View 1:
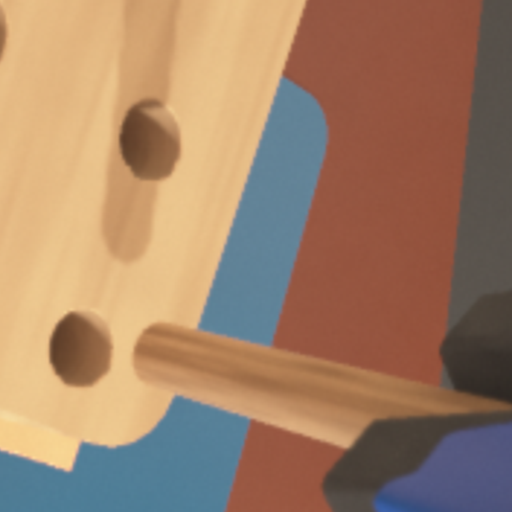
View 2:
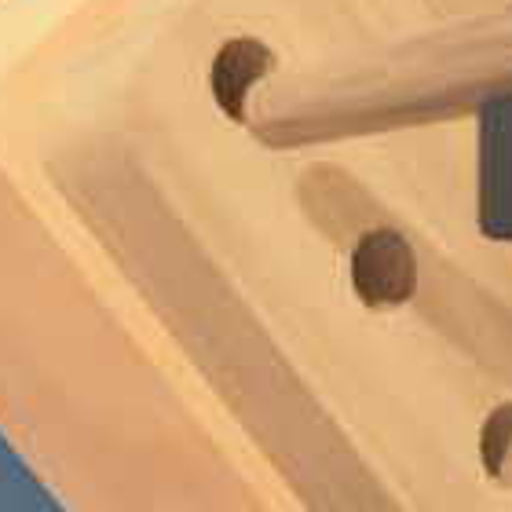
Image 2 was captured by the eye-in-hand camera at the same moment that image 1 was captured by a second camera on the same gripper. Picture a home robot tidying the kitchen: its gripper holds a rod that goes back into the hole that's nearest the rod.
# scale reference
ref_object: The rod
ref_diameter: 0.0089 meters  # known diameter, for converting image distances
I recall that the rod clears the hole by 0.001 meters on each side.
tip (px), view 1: (157, 354)
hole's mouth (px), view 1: (82, 348)
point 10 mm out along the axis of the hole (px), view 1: (124, 354)
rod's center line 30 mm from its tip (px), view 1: (326, 400)
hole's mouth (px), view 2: (249, 80)
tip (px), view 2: (277, 112)
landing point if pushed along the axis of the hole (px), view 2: (230, 120)
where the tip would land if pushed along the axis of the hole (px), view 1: (115, 348)
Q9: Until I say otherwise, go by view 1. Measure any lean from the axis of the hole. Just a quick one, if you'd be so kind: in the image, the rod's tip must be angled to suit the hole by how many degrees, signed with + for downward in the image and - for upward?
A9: +5°
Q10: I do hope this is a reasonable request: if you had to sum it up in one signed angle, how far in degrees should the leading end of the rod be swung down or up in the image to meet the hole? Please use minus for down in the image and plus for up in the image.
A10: -5°
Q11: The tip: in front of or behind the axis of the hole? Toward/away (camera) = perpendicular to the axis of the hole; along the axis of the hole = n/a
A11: behind
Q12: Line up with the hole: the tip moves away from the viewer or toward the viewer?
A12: toward
